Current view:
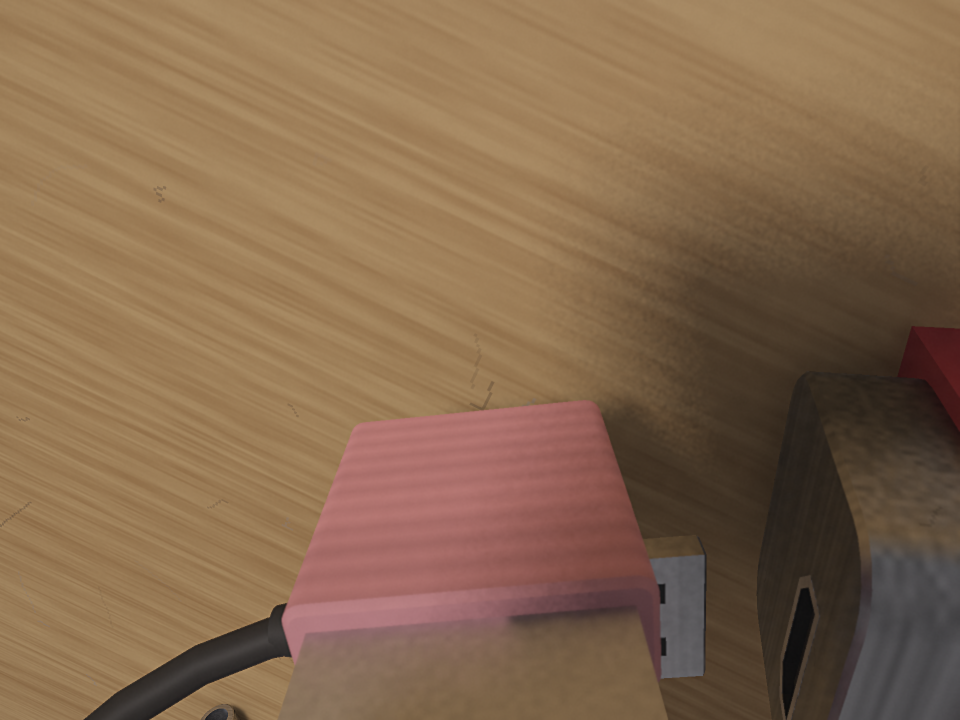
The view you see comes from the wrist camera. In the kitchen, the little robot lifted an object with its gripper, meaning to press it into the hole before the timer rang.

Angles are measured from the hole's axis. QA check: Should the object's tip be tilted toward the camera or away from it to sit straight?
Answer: The tip should be tilted 6° toward the camera.

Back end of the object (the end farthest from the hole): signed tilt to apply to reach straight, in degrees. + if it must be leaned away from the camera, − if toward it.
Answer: 6°

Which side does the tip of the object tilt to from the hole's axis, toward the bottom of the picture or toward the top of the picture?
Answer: up

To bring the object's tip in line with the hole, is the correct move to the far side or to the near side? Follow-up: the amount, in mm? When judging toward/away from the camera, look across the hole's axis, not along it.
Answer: far side, 1 mm

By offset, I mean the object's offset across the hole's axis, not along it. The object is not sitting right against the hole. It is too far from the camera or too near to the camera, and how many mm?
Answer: Too near to the camera, by 1 mm.

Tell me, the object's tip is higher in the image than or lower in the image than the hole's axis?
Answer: higher

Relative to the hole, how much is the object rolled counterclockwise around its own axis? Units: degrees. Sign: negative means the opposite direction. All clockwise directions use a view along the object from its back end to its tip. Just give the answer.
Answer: +6

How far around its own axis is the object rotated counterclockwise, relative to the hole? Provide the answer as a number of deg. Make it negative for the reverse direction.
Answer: +6
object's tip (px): x=699, y=599
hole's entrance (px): x=795, y=648
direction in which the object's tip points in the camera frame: [0.99, -0.10, -0.07]

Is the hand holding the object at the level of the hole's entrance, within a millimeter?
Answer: no
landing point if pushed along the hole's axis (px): x=798, y=613
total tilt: 13°
